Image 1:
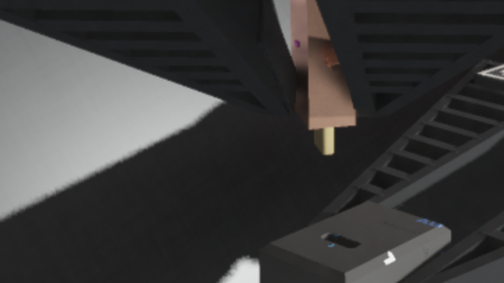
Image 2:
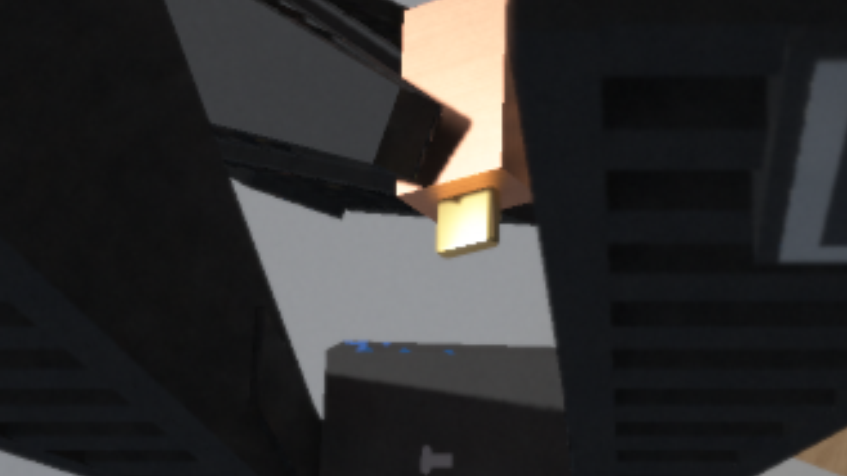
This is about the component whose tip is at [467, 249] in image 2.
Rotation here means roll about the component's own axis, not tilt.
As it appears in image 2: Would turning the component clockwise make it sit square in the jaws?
no

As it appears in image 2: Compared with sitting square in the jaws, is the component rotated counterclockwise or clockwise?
clockwise

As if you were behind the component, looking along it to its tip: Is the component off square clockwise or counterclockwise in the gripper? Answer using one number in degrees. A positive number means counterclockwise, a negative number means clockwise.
+20
